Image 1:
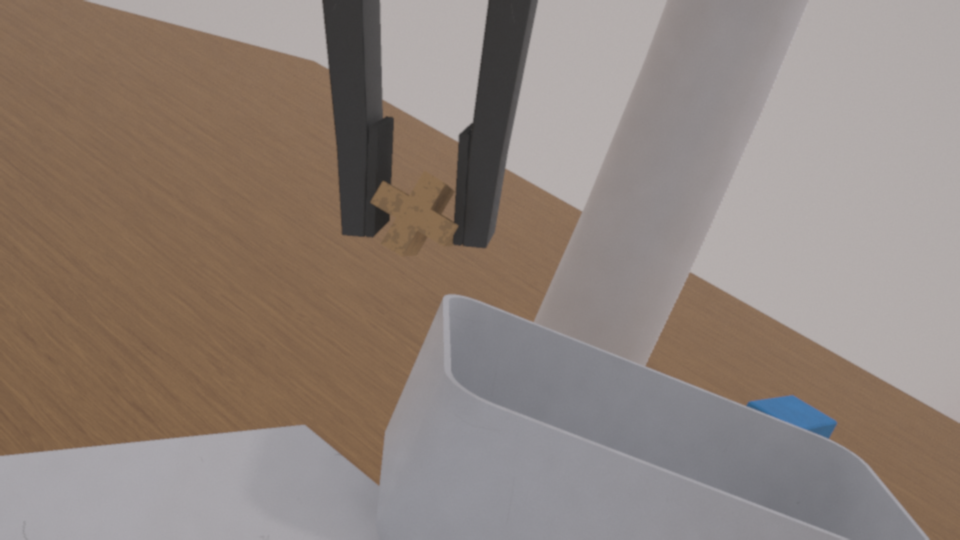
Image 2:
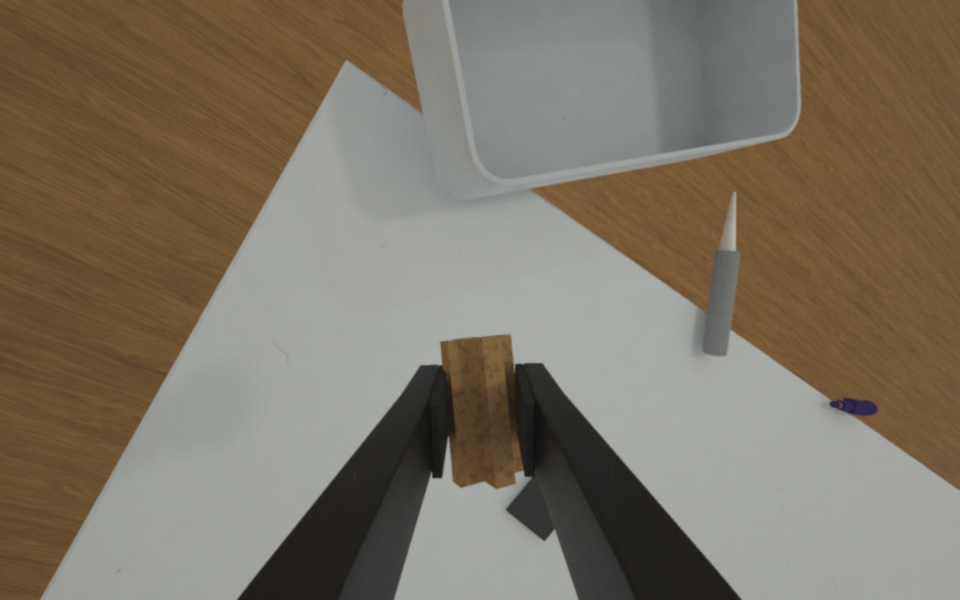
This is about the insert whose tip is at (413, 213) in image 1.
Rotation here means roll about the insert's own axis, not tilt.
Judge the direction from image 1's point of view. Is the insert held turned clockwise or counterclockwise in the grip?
Clockwise
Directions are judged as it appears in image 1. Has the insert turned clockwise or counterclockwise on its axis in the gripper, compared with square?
Clockwise
